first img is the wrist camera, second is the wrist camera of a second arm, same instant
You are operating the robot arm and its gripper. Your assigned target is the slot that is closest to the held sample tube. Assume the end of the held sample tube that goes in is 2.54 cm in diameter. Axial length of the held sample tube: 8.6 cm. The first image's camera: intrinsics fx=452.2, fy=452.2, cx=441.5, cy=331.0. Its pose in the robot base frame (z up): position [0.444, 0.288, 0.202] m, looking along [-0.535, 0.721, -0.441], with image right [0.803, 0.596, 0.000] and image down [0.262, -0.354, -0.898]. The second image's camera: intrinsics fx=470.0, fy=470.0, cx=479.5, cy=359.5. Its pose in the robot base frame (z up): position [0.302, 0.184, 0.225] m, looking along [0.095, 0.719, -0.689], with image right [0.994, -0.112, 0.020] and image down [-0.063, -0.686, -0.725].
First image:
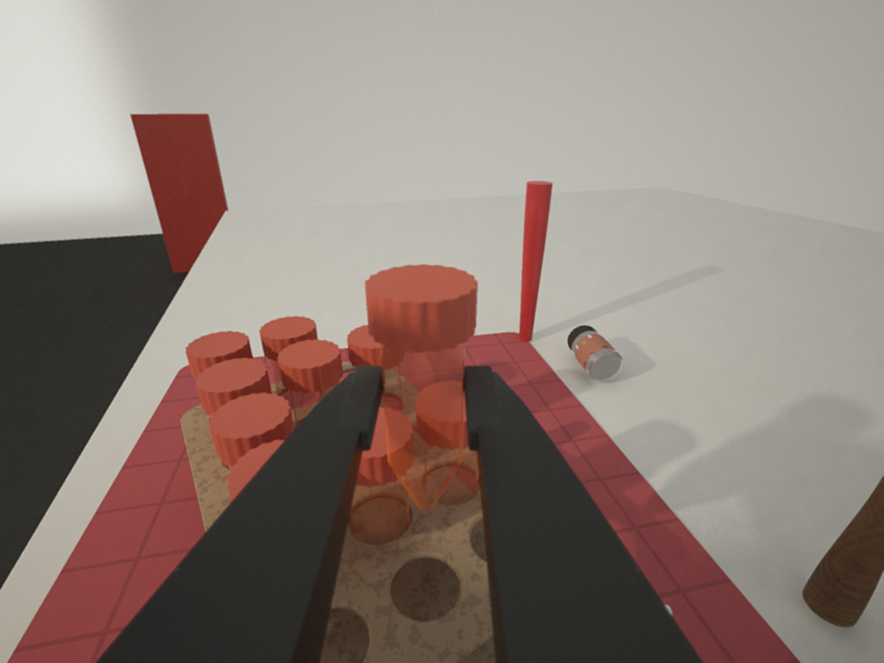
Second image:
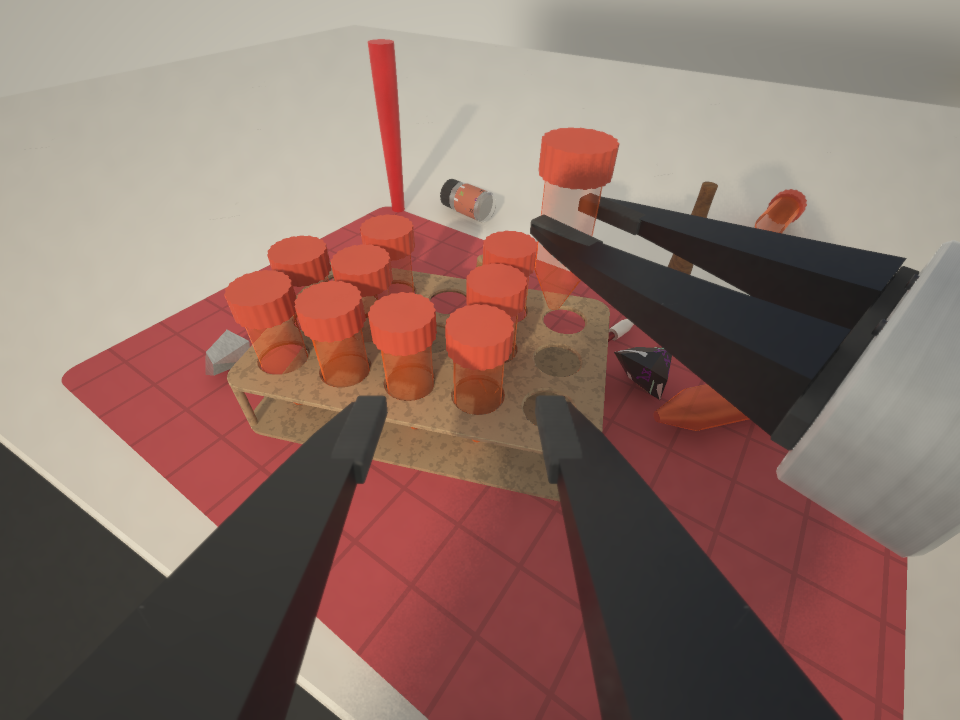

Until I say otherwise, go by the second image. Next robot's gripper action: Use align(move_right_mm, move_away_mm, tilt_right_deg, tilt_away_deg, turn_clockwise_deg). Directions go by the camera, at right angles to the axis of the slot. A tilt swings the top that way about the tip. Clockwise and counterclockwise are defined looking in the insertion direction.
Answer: align(6.9, -5.4, 0, 0, 0)
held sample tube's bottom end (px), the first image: (426, 503)
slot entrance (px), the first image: (425, 584)
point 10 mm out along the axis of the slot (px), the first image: (424, 566)
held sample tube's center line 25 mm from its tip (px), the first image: (424, 449)
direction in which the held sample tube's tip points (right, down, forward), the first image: [0.00, 0.90, 0.44]
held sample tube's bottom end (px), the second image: (553, 306)
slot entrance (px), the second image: (557, 359)
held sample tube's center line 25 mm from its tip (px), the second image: (560, 266)
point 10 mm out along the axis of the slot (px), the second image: (559, 346)
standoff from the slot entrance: 32.5 mm
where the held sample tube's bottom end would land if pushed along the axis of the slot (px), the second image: (546, 351)
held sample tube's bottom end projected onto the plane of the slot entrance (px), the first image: (427, 563)
